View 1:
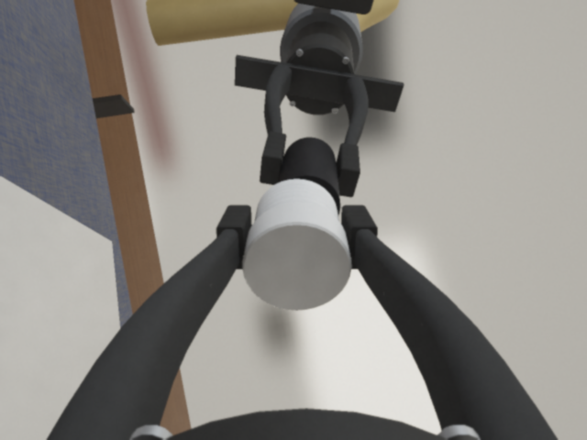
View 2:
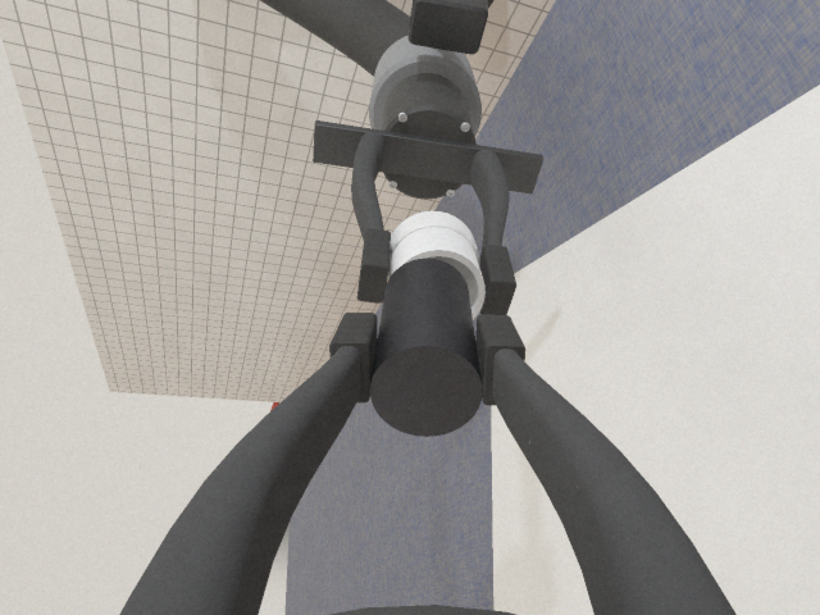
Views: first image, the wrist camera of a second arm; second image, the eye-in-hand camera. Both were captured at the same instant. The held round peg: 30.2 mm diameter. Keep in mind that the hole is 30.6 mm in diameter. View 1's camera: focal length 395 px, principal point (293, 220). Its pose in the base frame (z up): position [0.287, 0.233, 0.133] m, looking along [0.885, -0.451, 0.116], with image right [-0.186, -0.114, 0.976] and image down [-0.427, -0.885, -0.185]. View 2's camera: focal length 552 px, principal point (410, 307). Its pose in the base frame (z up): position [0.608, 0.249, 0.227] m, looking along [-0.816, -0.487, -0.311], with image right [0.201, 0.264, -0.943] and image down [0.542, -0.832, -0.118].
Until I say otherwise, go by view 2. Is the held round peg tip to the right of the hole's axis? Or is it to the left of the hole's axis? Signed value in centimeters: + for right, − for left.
-0.40
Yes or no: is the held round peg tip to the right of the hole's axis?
No
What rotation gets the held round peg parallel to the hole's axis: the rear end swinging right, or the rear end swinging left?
Right
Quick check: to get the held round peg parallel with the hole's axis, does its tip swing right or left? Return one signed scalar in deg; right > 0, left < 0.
-3
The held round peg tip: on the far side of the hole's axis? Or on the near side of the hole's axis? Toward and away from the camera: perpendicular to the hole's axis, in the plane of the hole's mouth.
Near side
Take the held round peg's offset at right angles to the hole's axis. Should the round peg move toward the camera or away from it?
away
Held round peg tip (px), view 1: (306, 206)
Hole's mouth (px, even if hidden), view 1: (296, 216)
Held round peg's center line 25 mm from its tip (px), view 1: (308, 184)
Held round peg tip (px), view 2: (426, 297)
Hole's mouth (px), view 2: (437, 294)
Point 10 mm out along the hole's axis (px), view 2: (439, 307)
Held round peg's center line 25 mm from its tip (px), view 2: (426, 333)
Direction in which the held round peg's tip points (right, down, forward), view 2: [0.03, -0.48, 0.88]
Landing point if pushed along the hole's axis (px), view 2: (425, 289)
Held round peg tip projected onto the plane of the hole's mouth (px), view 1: (307, 213)
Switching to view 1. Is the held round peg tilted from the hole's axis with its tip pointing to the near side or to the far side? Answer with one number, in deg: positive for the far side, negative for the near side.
-1
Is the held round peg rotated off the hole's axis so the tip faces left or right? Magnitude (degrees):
3 degrees left
